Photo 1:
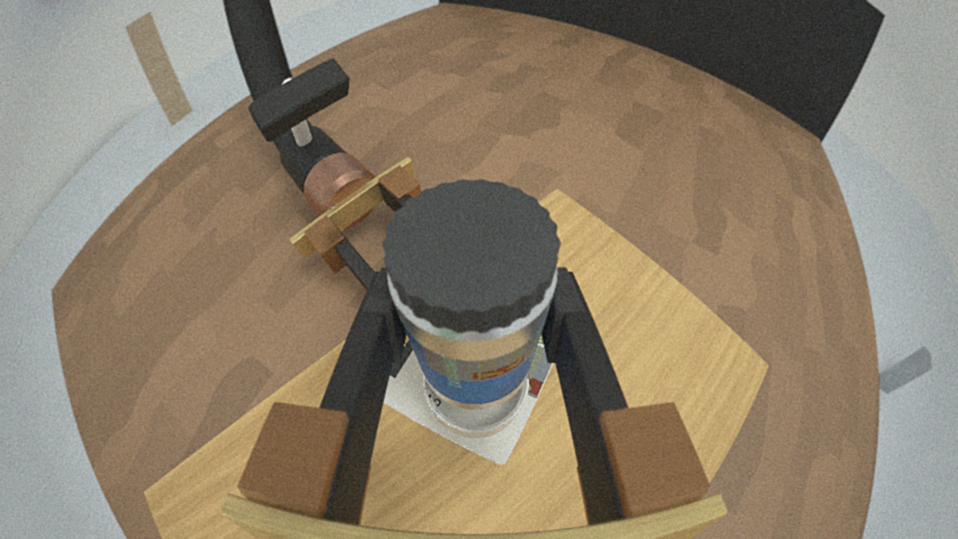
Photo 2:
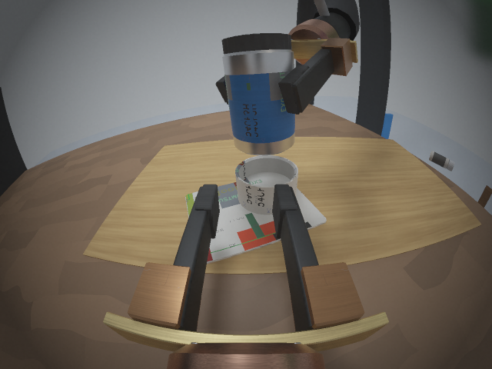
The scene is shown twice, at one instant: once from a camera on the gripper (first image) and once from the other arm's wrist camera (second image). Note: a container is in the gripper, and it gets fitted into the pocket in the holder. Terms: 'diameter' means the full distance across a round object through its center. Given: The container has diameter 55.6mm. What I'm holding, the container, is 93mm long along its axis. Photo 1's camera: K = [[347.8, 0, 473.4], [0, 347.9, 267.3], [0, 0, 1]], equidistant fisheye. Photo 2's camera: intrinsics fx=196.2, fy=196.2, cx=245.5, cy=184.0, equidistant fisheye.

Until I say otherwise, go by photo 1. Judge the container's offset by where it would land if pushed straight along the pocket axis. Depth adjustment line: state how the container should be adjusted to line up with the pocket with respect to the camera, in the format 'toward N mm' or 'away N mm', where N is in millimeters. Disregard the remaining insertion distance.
toward 3 mm

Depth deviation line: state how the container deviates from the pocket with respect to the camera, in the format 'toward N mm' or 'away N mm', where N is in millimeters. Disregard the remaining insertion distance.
away 3 mm

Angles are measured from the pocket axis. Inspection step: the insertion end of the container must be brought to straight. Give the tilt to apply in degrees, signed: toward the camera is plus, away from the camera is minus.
-3.6°

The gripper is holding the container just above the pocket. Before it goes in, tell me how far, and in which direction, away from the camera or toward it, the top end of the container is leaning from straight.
3.6 degrees, away from the camera

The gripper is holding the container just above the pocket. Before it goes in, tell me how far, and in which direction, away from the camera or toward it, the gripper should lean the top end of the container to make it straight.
3.6 degrees, toward the camera
